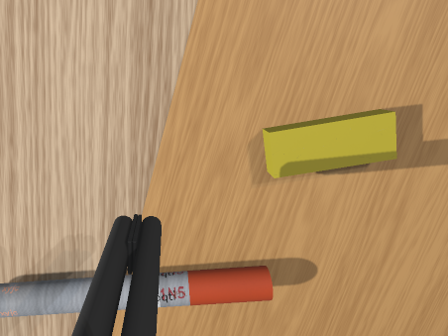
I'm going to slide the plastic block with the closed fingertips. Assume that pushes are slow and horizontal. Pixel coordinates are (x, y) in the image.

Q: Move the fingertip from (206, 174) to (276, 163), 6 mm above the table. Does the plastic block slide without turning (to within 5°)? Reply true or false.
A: true
